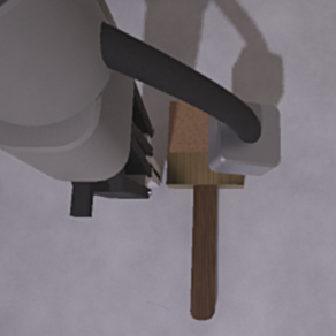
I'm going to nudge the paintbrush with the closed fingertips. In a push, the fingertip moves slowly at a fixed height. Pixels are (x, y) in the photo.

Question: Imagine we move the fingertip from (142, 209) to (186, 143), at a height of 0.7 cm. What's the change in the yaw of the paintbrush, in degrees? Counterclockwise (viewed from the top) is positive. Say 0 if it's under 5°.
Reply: -24
